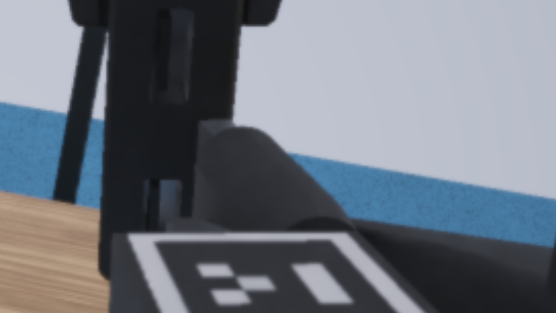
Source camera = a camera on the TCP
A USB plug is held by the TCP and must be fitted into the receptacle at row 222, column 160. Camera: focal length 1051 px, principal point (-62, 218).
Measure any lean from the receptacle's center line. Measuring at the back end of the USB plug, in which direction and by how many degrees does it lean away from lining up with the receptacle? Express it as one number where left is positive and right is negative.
-9.0°
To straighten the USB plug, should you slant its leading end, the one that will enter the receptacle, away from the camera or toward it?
away
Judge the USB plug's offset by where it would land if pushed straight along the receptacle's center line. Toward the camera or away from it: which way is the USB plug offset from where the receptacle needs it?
Toward
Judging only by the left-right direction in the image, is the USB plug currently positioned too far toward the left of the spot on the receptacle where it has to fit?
No
